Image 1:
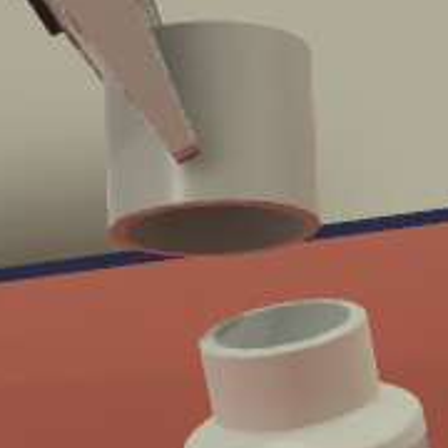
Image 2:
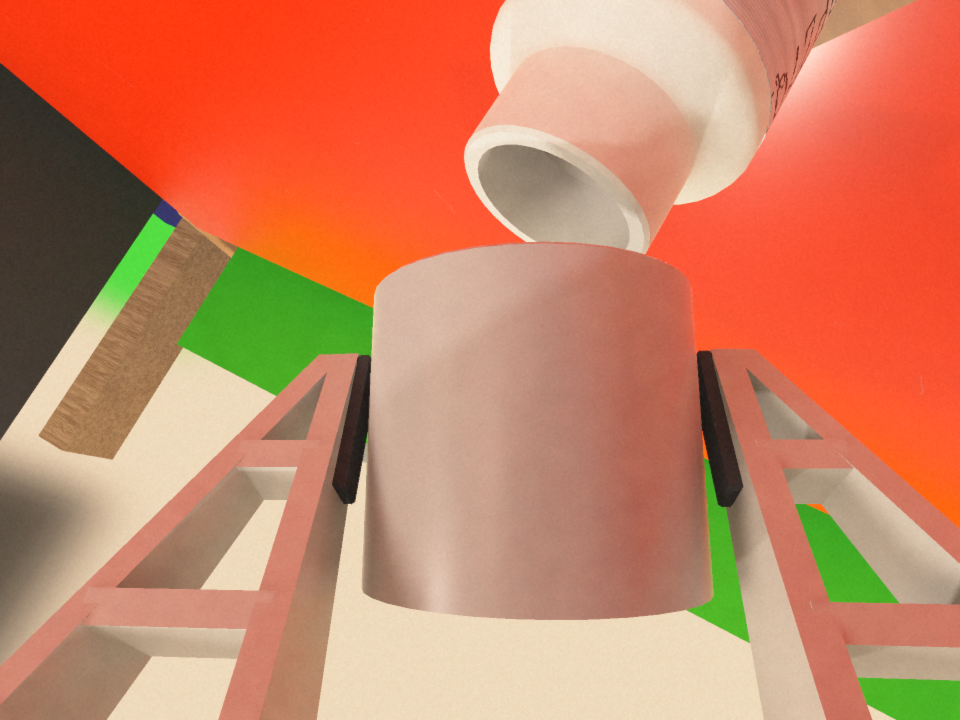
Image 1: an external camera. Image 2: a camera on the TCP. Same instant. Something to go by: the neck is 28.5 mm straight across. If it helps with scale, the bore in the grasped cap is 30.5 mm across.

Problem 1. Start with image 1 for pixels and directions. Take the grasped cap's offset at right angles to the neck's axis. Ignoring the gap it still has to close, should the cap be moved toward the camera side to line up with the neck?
Yes

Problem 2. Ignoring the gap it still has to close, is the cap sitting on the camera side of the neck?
No

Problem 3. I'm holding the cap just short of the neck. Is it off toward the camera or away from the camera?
It's off away from the camera.

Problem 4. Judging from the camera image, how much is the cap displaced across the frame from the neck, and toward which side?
7.8 mm toward the left

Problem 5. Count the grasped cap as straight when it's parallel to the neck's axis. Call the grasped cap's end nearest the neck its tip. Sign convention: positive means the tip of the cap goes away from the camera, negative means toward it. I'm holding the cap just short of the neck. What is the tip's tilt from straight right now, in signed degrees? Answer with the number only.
-29

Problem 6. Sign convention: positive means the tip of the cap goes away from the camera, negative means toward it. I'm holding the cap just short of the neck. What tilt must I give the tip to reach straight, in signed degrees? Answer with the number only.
29

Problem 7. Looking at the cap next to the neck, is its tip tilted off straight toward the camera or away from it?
Its tip is tilted off toward the camera.

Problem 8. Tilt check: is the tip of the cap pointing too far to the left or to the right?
left

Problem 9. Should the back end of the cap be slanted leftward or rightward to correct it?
It should be slanted leftward.

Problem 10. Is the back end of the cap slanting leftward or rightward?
It slants rightward.
